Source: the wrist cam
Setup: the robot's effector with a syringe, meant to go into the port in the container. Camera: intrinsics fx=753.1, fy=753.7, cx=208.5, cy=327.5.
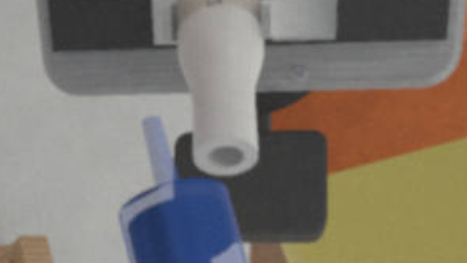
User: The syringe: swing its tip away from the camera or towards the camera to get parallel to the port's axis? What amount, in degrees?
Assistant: 8 deg away

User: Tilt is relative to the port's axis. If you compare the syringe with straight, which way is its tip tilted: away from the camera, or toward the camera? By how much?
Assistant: Toward the camera, 8 degrees

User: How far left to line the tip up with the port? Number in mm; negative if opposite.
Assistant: -13.2

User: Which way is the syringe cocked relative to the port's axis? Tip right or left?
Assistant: Left

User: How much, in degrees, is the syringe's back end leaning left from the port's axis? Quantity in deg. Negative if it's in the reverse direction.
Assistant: -13

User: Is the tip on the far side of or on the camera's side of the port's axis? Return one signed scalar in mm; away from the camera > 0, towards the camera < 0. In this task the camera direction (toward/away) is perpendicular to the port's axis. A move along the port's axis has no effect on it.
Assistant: -15.2

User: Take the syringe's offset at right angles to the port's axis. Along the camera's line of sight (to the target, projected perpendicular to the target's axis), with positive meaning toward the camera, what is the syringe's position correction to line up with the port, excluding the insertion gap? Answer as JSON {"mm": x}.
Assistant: {"mm": -15.2}
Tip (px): [151, 120]
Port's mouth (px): [225, 157]
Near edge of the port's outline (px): [226, 146]
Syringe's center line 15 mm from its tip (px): [172, 200]
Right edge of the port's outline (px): [244, 156]
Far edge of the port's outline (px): [225, 167]
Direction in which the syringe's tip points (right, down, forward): [-0.25, -0.94, 0.22]
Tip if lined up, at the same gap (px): [226, 169]
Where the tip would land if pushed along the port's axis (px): [151, 107]
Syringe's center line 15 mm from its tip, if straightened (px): [151, 197]
